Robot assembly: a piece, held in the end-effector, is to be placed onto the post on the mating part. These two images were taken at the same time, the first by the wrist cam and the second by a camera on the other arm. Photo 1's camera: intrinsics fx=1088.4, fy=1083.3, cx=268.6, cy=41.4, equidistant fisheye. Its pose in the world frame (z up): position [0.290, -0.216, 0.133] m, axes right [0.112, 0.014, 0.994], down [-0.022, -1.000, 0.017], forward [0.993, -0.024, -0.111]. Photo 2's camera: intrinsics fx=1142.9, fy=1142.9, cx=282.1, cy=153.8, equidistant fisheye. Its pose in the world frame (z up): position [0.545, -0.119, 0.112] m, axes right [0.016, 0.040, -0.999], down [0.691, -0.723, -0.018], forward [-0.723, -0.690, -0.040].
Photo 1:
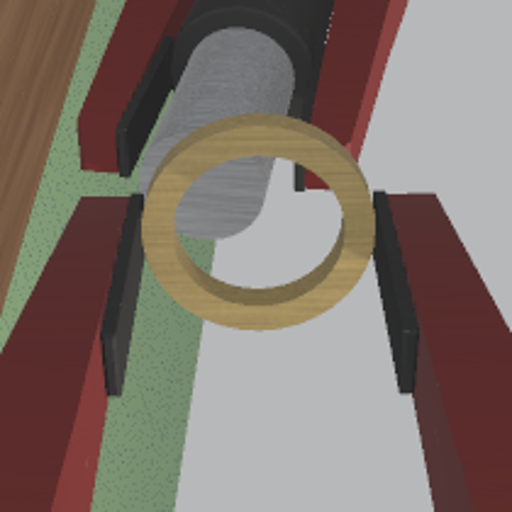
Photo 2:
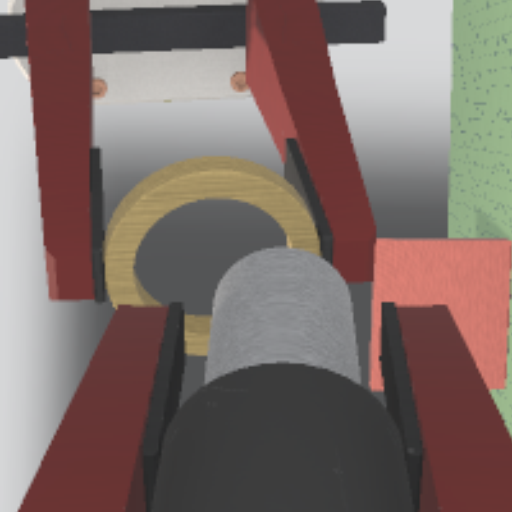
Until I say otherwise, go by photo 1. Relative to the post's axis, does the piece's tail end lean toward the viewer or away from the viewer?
toward

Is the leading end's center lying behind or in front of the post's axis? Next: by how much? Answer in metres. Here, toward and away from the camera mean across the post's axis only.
in front, 0.0044 m

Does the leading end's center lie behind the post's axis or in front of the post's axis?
in front
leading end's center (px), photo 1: [258, 217]
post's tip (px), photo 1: [201, 187]
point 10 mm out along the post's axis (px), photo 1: [187, 225]
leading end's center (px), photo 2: [213, 268]
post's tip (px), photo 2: [282, 309]
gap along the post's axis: 0.0092 m
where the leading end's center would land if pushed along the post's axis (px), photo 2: [210, 297]
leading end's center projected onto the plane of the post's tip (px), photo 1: [267, 182]
